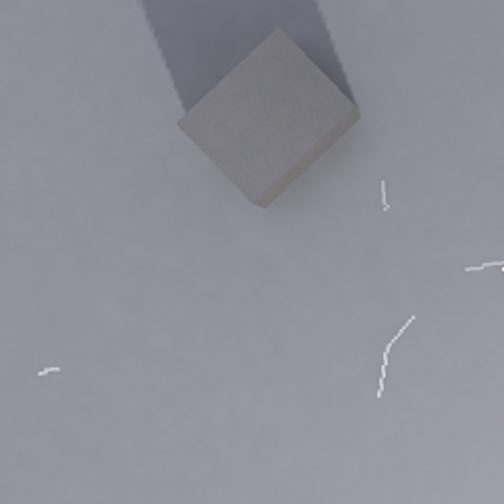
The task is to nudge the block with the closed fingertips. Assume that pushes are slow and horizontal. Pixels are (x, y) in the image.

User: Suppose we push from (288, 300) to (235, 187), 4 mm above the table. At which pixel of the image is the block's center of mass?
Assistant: (271, 120)

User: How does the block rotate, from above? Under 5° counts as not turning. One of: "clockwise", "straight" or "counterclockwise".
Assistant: clockwise
